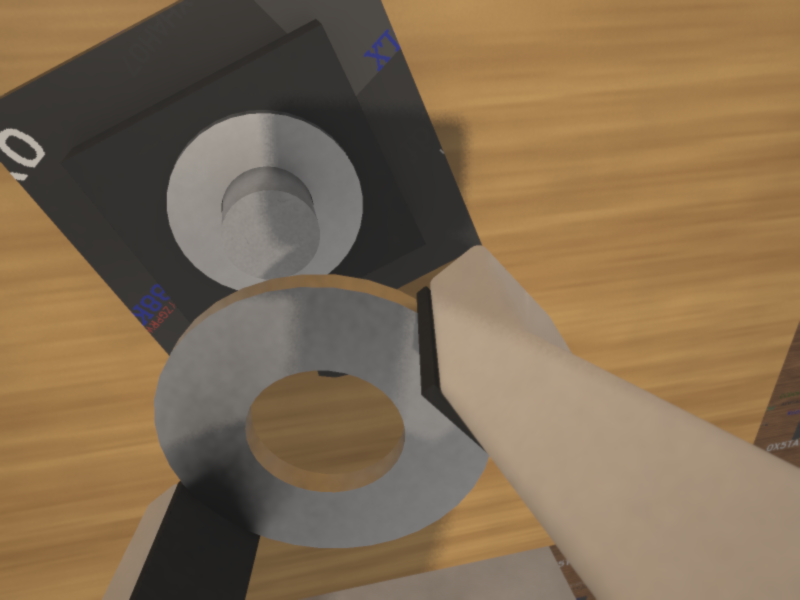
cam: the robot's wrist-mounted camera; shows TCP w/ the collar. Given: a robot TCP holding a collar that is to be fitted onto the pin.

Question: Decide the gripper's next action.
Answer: Swing the collar's back end 12.8° right, pivoting on its leading end. Move the collar 5.4 mm left and 2.8 mm towards the camera. Then slide it straight on.
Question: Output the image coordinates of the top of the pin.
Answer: (271, 236)
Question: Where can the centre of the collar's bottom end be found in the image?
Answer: (328, 417)
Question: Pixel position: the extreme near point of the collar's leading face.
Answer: (309, 273)
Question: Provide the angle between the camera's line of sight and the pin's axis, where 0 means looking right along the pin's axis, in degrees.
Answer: 23.9
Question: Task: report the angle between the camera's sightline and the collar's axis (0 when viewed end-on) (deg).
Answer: 40.8
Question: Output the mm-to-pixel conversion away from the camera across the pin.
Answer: 3.8
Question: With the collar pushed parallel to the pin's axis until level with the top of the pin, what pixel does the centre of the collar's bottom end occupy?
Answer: (295, 243)
